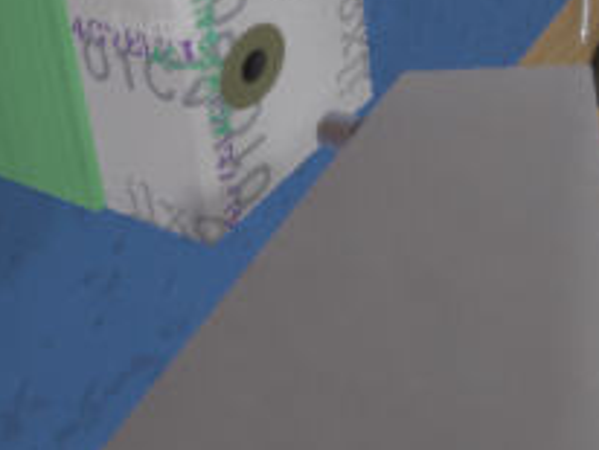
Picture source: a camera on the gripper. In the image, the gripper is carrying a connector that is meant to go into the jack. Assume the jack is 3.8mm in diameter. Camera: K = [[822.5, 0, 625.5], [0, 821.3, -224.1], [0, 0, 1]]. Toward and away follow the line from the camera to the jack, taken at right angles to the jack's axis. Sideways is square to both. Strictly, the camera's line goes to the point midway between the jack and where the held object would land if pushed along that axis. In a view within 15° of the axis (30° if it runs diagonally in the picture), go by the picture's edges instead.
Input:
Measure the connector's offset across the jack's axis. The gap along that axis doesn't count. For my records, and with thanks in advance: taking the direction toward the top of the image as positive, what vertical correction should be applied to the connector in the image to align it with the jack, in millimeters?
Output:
+3.8 mm

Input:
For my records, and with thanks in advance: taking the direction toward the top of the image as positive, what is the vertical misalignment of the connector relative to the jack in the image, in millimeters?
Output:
-3.8 mm

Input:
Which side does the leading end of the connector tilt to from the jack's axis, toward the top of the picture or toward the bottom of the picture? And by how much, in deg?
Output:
0 degrees
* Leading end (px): (323, 126)
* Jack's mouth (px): (253, 65)
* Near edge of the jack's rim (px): (242, 62)
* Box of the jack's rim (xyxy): [240, 48, 266, 83]
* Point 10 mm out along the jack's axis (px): (327, 85)
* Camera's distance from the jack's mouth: 10.4 cm
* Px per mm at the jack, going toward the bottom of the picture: 10.1
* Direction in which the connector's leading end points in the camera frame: [-0.95, -0.12, 0.29]
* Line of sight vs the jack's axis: 50 degrees
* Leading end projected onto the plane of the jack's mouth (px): (231, 99)
